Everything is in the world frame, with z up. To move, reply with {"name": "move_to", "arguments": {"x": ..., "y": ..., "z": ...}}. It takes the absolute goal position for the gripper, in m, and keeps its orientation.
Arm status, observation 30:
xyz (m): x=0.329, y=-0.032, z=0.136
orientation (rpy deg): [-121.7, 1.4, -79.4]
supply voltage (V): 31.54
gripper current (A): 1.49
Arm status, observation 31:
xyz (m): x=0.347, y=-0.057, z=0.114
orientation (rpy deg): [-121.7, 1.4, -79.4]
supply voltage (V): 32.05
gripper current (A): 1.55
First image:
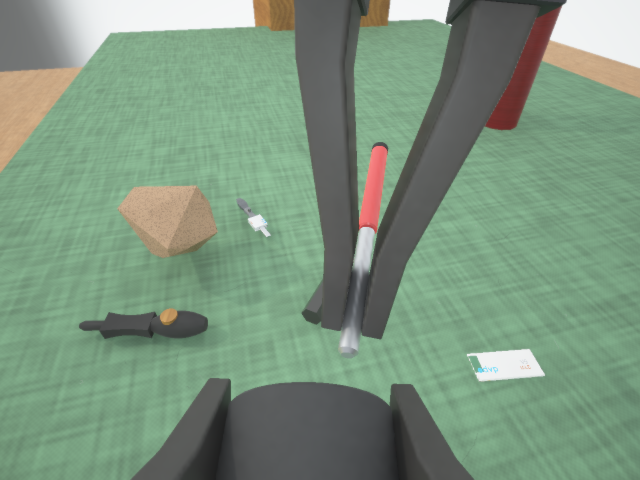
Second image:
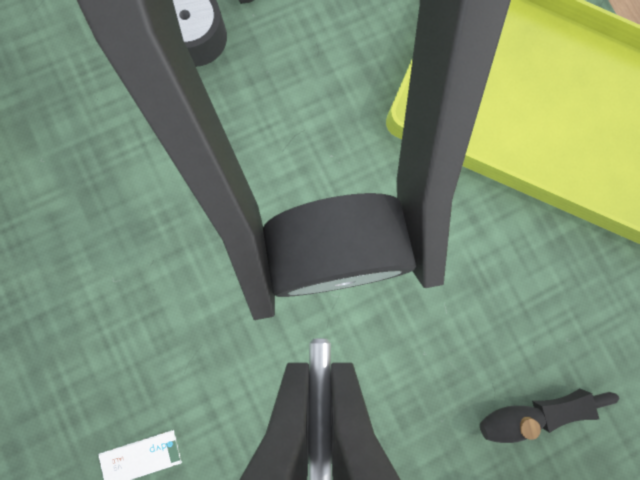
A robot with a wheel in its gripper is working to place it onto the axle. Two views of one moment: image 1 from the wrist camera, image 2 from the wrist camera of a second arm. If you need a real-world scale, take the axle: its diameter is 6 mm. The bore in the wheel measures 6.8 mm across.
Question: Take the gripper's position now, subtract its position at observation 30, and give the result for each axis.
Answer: x=0.018, y=-0.025, z=-0.022
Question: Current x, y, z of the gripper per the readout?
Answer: x=0.347, y=-0.057, z=0.114
